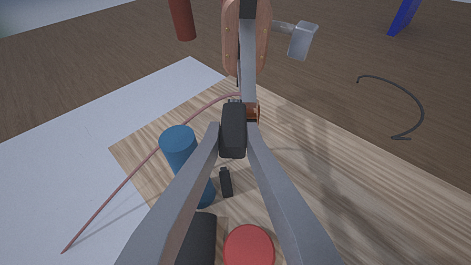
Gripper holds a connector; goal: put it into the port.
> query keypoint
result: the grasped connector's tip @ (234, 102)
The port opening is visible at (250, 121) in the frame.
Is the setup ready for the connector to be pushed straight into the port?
No. Move the connector 11.7 mm right and 20.9 mm away from the camera. Then guide it straight in.
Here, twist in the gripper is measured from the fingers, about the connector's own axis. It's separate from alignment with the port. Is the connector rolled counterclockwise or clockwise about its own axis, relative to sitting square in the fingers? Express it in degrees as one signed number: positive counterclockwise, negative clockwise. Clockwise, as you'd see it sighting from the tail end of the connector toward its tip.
0
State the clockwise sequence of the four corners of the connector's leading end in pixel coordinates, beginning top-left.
(227, 98), (242, 99), (241, 106), (227, 105)
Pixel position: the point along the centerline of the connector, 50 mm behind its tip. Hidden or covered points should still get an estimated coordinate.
(232, 152)
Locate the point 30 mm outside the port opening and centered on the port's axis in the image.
(252, 148)
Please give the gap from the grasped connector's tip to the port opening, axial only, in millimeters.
1.0 mm
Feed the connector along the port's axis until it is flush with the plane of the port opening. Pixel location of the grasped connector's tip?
(234, 101)
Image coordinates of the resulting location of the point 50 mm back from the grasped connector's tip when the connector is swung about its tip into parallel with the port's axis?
(234, 152)
